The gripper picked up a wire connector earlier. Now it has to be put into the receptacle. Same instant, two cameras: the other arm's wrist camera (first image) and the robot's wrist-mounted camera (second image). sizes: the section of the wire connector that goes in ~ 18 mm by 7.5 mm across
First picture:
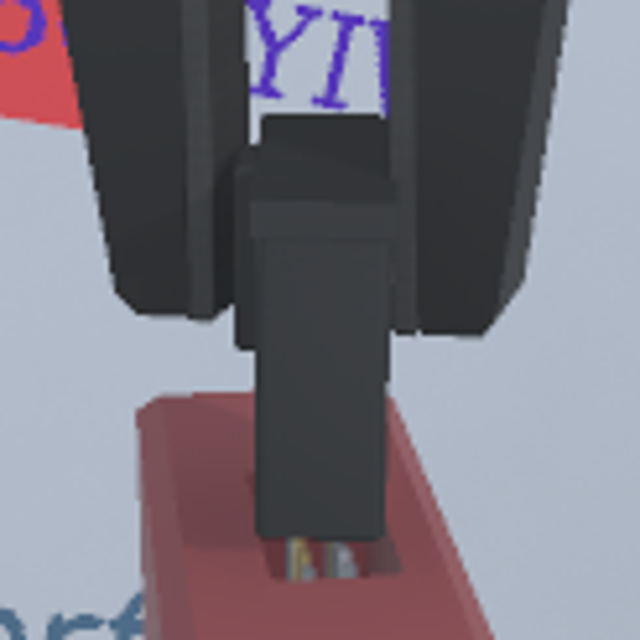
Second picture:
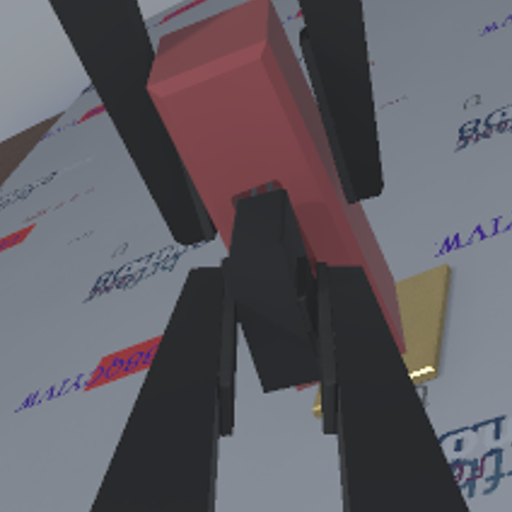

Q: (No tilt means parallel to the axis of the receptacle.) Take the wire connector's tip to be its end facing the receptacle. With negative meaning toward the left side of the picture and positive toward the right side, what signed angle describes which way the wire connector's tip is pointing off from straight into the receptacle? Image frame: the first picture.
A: -2°

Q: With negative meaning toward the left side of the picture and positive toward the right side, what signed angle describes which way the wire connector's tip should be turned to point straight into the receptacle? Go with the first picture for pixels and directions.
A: +2°

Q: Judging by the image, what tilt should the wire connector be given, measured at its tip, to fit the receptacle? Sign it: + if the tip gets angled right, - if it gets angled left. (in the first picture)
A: 2°

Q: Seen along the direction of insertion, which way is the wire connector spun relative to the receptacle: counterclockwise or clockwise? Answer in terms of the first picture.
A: It's spun clockwise.

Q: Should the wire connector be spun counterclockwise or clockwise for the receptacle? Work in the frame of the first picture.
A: Counterclockwise

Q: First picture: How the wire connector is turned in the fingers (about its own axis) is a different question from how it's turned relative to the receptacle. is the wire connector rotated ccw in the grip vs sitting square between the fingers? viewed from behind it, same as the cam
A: yes

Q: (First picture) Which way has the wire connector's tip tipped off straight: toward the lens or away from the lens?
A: Away from the lens, by 2°.

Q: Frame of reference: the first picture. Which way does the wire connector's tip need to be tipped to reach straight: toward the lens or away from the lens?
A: Toward the lens, by 2°.
